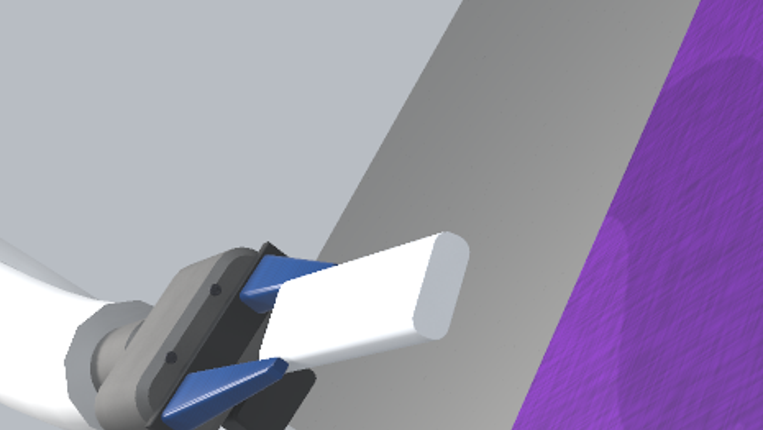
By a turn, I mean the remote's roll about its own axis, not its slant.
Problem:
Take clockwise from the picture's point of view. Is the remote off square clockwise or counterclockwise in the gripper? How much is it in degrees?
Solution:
Counterclockwise, 14.8°
